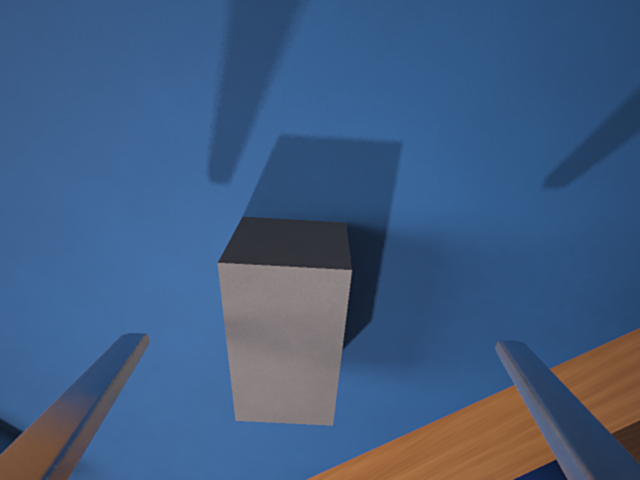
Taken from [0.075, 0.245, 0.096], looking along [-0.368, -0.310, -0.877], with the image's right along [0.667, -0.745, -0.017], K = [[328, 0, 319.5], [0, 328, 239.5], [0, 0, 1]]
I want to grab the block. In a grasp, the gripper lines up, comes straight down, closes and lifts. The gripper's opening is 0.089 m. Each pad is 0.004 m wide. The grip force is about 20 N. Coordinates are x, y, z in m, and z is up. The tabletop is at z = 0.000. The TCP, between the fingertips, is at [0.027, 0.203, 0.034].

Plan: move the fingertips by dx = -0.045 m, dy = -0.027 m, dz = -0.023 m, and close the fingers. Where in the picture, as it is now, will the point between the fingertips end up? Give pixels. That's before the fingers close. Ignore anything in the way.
[298, 392]

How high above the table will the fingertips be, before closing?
0.012 m

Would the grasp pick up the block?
No.

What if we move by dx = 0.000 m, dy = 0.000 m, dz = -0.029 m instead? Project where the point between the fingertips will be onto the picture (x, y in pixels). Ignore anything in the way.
[322, 276]

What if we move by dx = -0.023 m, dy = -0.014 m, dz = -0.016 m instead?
[309, 361]

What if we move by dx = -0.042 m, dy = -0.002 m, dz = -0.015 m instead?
[245, 376]

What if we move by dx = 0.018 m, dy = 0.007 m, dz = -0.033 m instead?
[343, 221]

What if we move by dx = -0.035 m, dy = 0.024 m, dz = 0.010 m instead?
[154, 402]

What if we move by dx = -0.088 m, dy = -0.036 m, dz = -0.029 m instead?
[253, 433]
